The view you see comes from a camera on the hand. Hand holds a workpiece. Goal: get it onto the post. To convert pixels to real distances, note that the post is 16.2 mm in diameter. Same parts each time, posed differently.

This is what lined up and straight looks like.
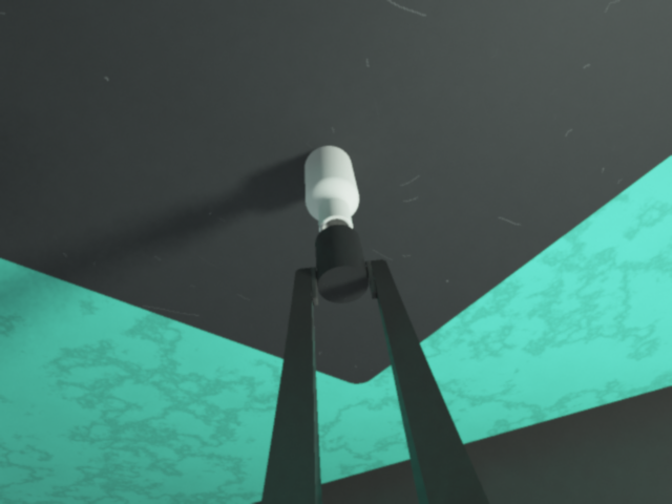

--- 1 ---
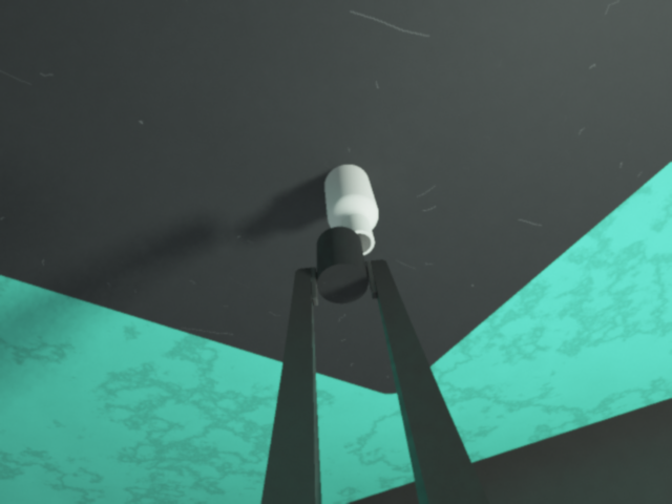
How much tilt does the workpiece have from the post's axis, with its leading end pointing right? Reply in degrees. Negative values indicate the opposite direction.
1
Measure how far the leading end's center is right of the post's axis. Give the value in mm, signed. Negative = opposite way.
-9.3
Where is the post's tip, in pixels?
(358, 244)
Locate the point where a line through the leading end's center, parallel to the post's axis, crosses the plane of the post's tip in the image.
(337, 230)
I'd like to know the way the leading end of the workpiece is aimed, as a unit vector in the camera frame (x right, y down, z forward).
[-0.05, -0.57, 0.82]
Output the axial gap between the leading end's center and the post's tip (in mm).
12.7 mm

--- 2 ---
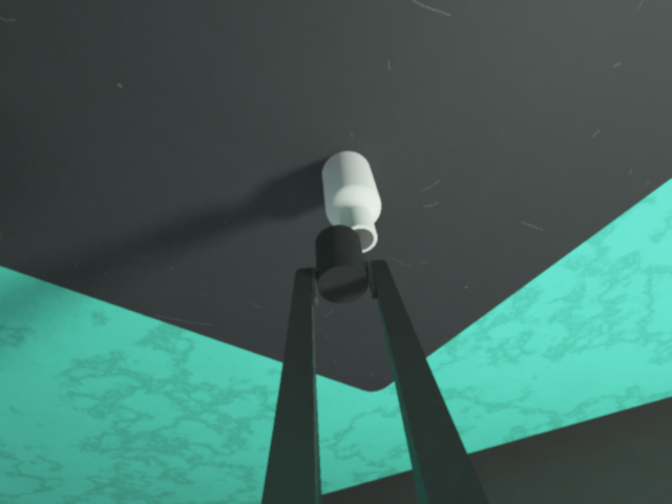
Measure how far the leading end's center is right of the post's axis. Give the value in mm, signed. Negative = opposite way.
-10.3
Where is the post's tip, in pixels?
(359, 239)
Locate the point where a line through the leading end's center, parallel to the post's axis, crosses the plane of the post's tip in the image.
(337, 242)
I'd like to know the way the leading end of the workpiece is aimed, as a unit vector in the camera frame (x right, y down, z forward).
[-0.07, -0.62, 0.78]
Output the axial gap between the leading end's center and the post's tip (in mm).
0.3 mm
